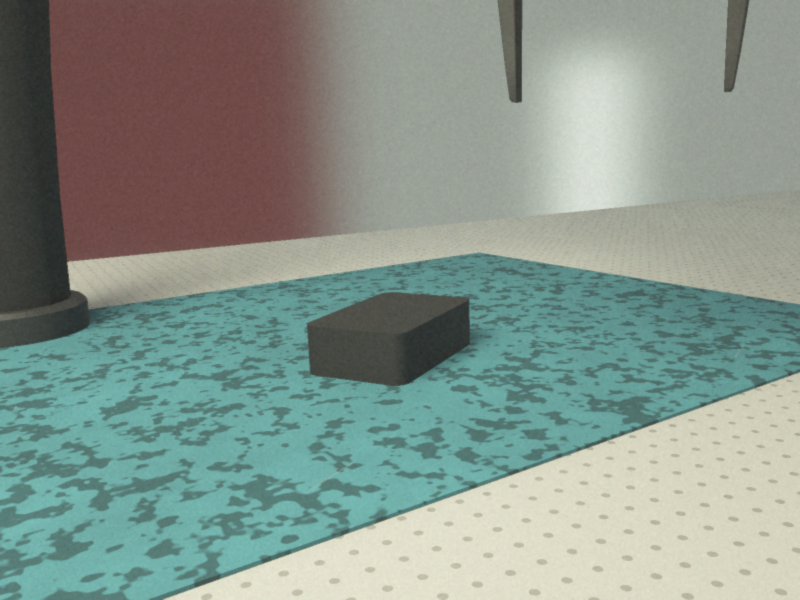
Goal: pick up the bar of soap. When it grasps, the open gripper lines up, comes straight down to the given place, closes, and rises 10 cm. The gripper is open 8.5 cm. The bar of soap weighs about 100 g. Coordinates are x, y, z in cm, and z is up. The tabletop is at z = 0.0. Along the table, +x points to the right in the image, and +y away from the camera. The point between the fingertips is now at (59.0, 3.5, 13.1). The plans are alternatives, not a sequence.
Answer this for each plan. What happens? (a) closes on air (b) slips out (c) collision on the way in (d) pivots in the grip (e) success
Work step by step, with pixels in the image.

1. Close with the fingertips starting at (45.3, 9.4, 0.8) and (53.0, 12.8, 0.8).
Open fingertips: (322, 350) and (462, 329)
Their height above the table: 0.8 cm
Way in: a finger hits the bar of soap at (465, 299).
Answer: c

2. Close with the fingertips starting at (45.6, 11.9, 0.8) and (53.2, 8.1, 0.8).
Open fingertips: (332, 336) and (473, 350)
Their height above the table: 0.8 cm
Way in: clear.
The fingers overlap it by 1.8 cm from their tips.
Width at the pads: 5.6 cm
Once gripped, the pads press on it head-on.
Weight: about 100 g
Center of mass: (393, 334), 0.1 cm horizontally from the middle of where it's gripped
The pads can hold that.
Answer: e

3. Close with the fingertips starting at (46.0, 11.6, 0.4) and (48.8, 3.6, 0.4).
Open fingertips: (339, 345) and (387, 389)
Their height above the table: 0.4 cm
Way in: clear.
The fingers overlap it by 2.2 cm from their tips.
They meet a corner or a slope.
That's too steep for friction to hold.
Answer: b

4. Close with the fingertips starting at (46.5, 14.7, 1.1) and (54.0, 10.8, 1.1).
Open fingertips: (351, 319) and (484, 331)
Their height above the table: 1.1 cm
Way in: clear.
The fingers overlap it by 1.5 cm from their tips.
Width at the pads: 5.6 cm
Once gripped, the pads press on it head-on.
Weight: about 100 g
Center of mass: (393, 334), 2.8 cm horizontally from the middle of where it's gripped
The pads can hold that.
Answer: e

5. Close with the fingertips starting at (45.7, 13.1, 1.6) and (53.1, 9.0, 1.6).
Open fingertips: (335, 318) and (470, 331)
Their height above the table: 1.6 cm
Way in: clear.
The fingers overlap it by 1.0 cm from their tips.
Width at the pads: 5.6 cm
Once gripped, the pads press on it head-on.
Weight: about 100 g
Center of mass: (393, 334), 0.9 cm horizontally from the middle of where it's gripped
The pads can hold that.
Answer: e

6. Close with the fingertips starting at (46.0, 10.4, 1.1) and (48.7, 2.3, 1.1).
Open fingertips: (337, 339) and (383, 383)
Their height above the table: 1.1 cm
Way in: a finger hits the bar of soap at (341, 311).
Answer: c
